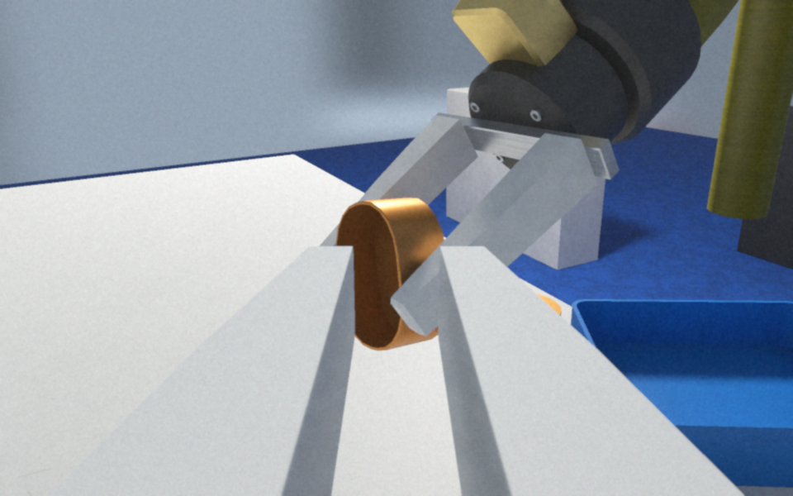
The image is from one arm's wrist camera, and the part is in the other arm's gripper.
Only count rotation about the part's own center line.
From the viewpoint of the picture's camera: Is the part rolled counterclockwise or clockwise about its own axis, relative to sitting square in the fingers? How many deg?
18° counterclockwise
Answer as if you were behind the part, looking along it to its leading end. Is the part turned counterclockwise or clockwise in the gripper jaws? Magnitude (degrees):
18° clockwise
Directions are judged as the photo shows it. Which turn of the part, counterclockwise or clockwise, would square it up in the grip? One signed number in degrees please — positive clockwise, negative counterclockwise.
18
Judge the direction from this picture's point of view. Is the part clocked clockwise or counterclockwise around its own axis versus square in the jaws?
counterclockwise
